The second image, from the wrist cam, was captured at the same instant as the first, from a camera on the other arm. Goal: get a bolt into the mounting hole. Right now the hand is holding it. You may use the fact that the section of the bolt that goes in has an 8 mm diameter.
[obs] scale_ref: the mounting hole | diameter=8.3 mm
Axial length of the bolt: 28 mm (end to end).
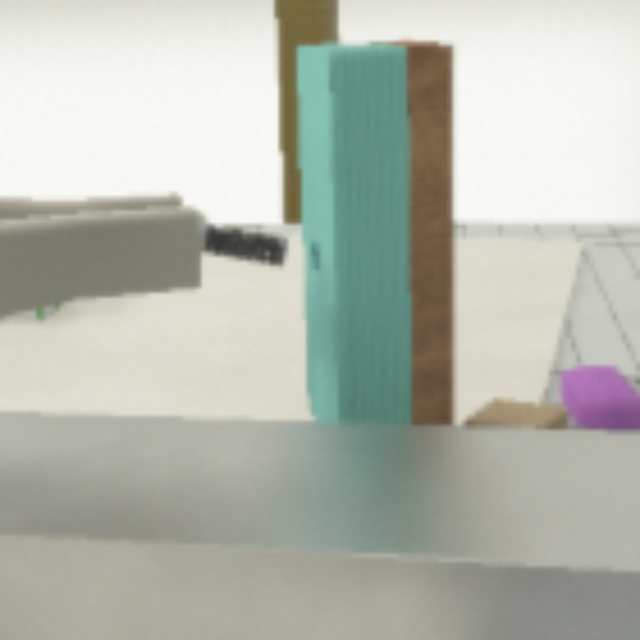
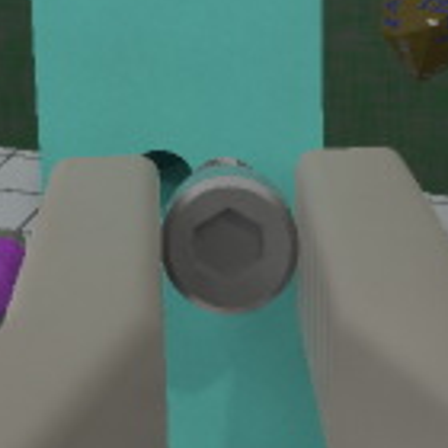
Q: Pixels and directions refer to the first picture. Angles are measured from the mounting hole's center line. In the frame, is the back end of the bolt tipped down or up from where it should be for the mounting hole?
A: up

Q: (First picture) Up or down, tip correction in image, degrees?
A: Up 14°

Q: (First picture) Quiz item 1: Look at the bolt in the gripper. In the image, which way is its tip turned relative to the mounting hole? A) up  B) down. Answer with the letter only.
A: B

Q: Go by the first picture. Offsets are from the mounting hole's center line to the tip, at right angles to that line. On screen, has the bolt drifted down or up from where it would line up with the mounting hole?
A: Up

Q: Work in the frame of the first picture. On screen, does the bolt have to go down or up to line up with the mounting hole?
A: Down

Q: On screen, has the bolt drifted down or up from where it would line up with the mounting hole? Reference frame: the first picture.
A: Up

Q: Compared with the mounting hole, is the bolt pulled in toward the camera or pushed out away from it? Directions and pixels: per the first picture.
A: Pulled in

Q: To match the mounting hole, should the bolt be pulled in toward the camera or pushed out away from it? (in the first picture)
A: Pushed out

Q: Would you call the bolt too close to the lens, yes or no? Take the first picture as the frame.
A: Yes
